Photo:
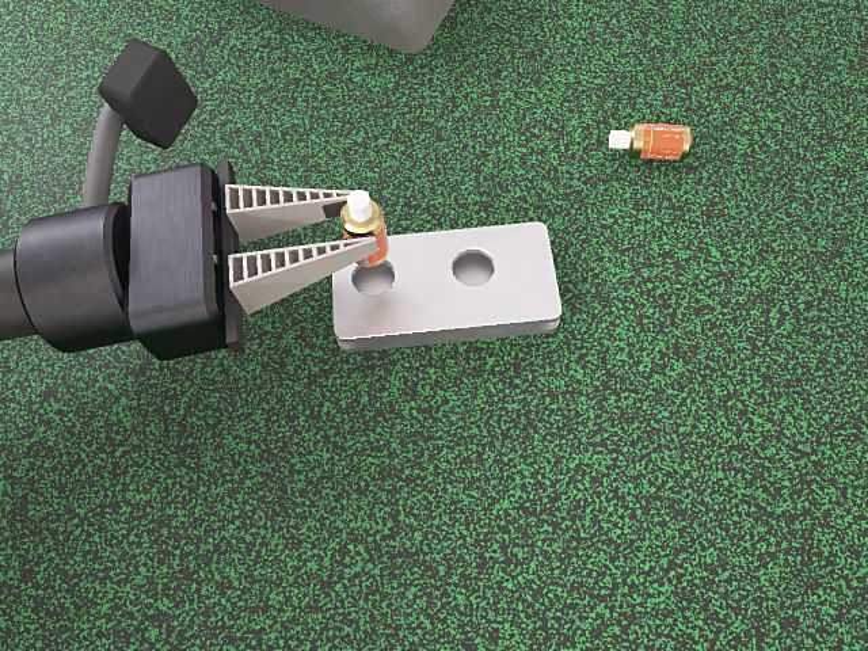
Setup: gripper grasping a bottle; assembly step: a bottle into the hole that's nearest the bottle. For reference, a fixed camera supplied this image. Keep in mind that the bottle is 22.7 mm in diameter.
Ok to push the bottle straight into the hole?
Yes. It's lined up and straight, so guide it straight in.
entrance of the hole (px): (373, 276)
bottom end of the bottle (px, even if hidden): (369, 251)
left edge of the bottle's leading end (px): (353, 254)
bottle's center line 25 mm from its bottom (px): (364, 227)
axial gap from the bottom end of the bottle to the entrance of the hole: 30 mm
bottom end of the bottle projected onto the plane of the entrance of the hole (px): (375, 277)
